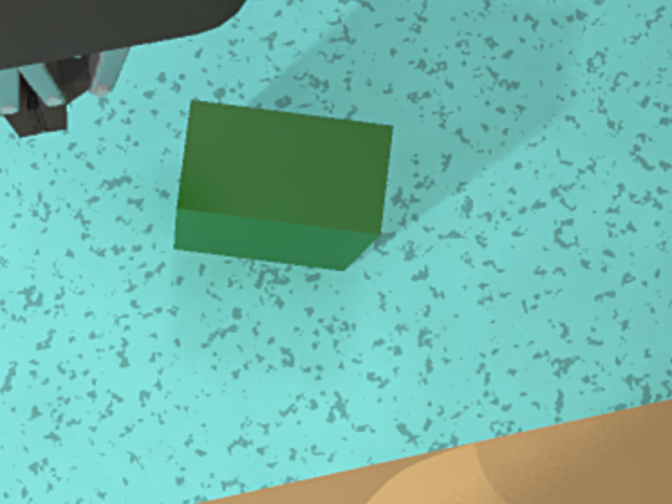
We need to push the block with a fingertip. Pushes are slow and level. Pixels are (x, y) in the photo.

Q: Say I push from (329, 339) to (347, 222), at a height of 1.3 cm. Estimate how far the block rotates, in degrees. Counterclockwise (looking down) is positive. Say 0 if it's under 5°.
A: 31

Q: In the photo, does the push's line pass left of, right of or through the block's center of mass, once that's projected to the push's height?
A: Right of it

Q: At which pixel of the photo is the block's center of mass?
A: (273, 192)
